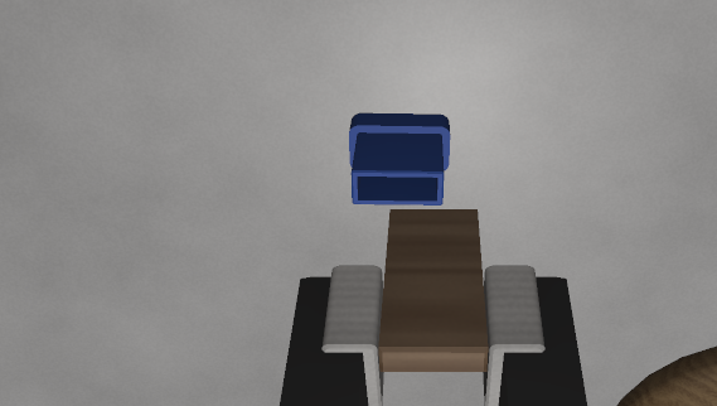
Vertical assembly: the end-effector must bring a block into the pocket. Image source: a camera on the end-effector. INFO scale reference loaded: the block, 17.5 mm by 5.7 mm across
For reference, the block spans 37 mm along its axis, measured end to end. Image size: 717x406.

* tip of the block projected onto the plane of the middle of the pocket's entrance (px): [432, 168]
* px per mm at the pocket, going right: 4.4
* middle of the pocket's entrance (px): [397, 189]
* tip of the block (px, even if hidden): [433, 218]
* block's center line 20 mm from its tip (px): [433, 289]
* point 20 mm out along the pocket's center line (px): [394, 242]
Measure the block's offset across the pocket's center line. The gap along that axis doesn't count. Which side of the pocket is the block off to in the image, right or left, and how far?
Right, 8 mm
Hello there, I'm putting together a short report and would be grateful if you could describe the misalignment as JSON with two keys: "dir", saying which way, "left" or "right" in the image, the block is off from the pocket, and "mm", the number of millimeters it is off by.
{"dir": "right", "mm": 8}
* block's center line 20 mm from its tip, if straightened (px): [435, 284]
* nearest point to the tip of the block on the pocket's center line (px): [394, 241]
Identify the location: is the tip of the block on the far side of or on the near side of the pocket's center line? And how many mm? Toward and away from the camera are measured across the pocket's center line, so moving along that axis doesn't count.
6 mm to the near side
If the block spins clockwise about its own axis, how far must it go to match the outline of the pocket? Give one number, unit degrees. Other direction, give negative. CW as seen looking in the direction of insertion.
1.5
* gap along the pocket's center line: 19 mm
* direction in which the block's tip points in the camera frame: [0.00, -0.51, 0.86]
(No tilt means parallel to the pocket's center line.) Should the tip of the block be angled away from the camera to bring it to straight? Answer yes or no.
yes
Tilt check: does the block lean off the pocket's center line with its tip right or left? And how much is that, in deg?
0.9 degrees right
